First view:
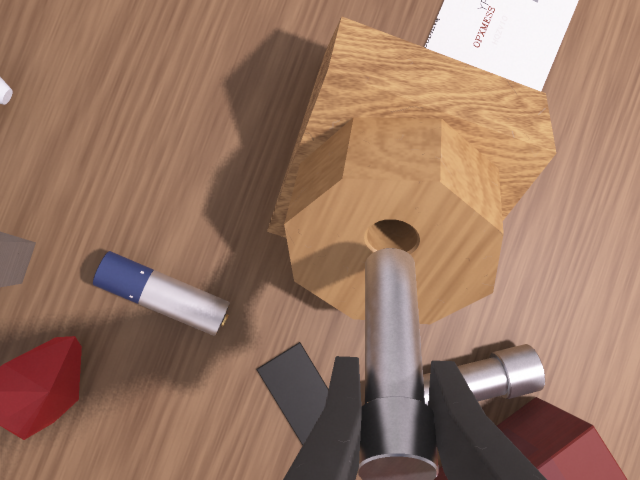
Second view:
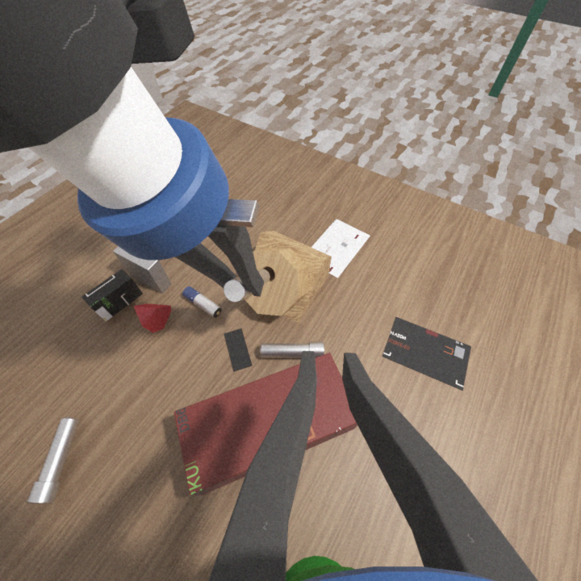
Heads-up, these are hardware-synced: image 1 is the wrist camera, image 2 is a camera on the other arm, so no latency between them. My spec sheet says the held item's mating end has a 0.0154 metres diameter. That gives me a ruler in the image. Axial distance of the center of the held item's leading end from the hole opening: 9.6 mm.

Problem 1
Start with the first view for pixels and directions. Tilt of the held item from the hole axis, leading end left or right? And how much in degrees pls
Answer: Left, 5.5 deg

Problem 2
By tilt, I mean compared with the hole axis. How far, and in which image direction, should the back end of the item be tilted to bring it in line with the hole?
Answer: 5.5° to the left
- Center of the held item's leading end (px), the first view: (389, 261)
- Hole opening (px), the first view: (391, 239)
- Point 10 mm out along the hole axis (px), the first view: (389, 262)
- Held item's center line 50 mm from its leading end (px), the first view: (395, 407)
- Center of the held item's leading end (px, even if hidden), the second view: (263, 276)
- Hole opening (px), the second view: (267, 274)
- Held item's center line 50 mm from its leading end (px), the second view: (242, 286)
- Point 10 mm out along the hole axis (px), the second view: (263, 276)
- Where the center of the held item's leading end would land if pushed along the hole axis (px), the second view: (267, 274)
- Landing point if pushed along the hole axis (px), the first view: (391, 239)
